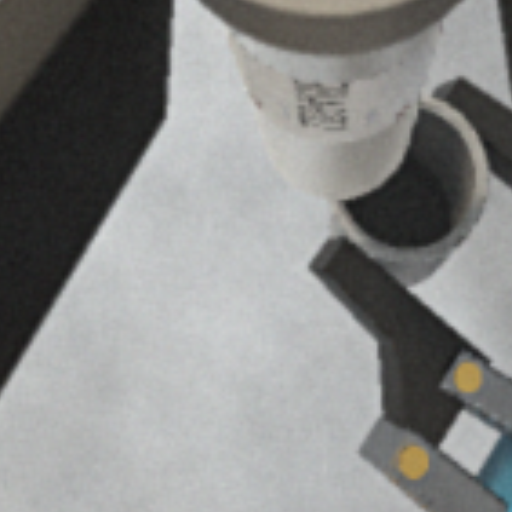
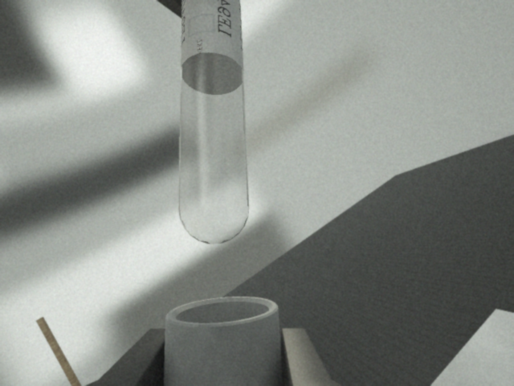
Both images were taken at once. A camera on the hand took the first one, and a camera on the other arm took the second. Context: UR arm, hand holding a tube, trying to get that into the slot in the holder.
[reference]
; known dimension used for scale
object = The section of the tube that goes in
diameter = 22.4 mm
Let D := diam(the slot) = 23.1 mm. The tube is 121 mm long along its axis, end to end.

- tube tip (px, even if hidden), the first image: [336, 134]
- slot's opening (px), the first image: [407, 174]
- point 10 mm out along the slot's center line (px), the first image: [410, 165]
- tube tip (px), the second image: [215, 243]
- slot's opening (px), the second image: [223, 307]
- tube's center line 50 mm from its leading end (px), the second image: [213, 100]
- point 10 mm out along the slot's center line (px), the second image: [222, 266]
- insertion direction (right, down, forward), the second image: [0.05, 0.98, -0.20]
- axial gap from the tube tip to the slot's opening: 0.0163 m
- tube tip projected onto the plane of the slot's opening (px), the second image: [215, 298]
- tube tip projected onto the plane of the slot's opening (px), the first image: [336, 151]

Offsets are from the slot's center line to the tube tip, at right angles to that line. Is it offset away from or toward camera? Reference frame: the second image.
Away

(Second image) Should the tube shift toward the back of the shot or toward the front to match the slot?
Toward the front

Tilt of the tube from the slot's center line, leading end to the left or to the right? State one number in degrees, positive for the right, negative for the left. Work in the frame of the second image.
0

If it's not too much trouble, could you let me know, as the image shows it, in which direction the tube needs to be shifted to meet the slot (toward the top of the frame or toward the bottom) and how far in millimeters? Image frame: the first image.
Toward the bottom of the frame, 3.8 mm

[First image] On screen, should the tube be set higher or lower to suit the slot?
lower
